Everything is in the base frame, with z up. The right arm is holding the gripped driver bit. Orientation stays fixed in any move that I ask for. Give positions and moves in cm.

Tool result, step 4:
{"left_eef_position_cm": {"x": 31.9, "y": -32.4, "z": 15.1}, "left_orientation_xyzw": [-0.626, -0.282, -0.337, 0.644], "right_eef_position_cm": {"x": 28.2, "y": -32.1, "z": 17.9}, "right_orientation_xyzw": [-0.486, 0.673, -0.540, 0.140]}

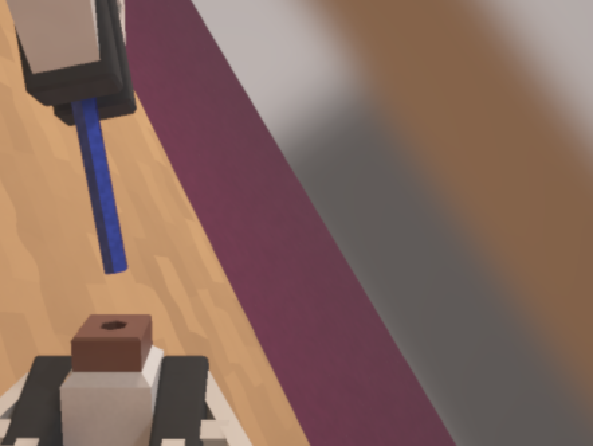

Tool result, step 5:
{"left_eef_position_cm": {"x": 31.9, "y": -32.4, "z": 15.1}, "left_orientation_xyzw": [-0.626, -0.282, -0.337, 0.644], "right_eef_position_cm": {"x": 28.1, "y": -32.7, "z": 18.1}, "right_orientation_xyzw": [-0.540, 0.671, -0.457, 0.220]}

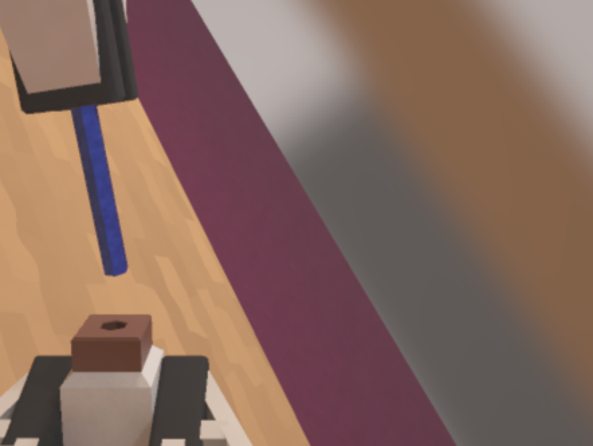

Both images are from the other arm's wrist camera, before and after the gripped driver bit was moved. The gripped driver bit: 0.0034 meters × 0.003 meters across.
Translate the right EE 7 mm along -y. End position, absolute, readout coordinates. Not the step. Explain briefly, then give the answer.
Now at {"x": 28.1, "y": -32.7, "z": 18.1}
Move by {"x": 0.0, "y": -0.7, "z": 0.0}
x: 28.1 + 0.0 = 28.1
y: -32.7 - 0.7 = -33.4
z: 18.1 + 0.0 = 18.1
So: {"x": 28.1, "y": -33.4, "z": 18.1}
